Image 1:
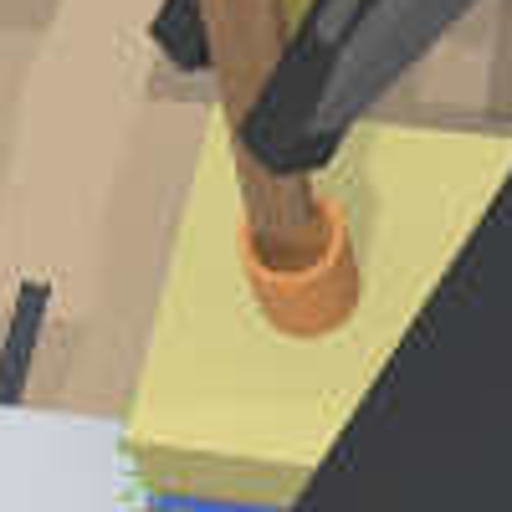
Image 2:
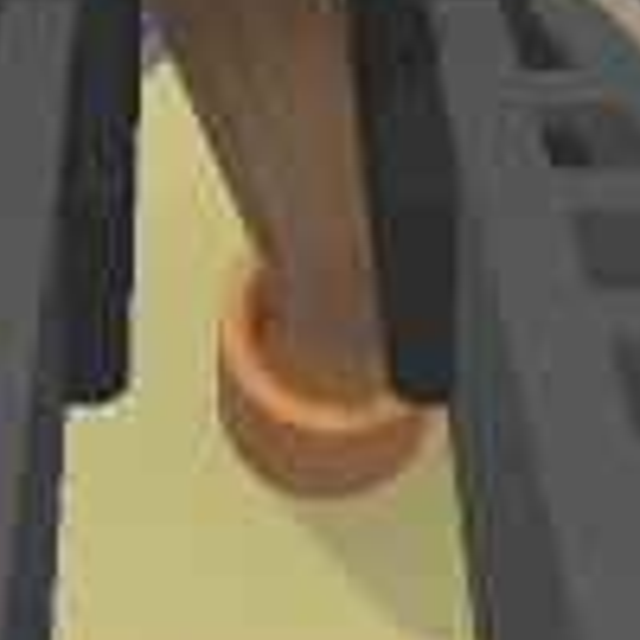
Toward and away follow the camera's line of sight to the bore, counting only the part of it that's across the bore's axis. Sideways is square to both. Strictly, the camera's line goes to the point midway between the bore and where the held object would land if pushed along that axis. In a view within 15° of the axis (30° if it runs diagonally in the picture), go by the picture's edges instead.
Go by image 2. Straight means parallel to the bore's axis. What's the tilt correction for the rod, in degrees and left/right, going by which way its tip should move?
8° left

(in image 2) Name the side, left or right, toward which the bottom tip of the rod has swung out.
right

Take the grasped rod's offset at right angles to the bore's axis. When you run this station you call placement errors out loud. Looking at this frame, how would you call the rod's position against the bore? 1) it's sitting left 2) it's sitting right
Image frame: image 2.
2

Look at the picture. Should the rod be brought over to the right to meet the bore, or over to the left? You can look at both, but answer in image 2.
left

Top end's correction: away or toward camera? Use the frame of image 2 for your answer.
away

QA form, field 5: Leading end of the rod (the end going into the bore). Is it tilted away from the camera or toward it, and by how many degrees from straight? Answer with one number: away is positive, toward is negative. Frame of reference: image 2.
2°

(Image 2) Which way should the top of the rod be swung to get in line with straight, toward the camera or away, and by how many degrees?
Away from the camera, 2°
